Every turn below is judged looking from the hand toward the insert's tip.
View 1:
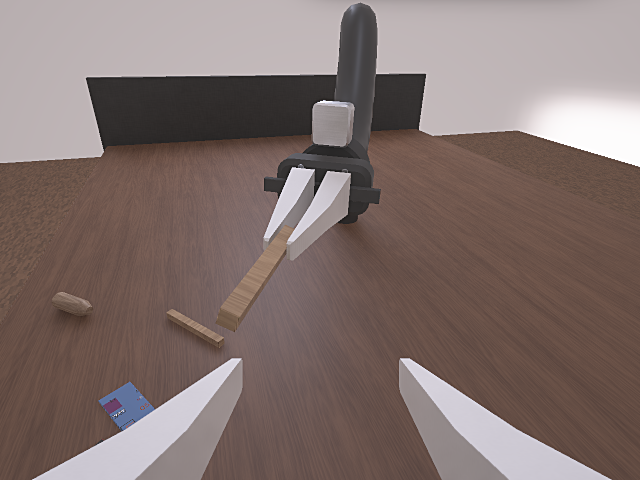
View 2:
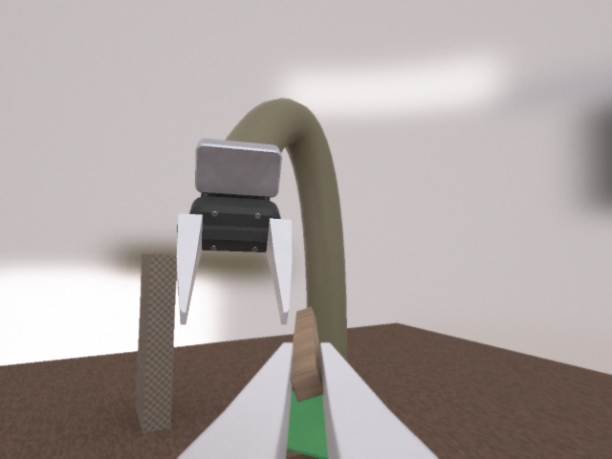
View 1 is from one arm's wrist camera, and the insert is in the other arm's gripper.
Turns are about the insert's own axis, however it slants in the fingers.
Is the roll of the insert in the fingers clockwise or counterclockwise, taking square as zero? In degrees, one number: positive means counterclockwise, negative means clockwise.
18

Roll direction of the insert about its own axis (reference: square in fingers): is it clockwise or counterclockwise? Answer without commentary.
counterclockwise
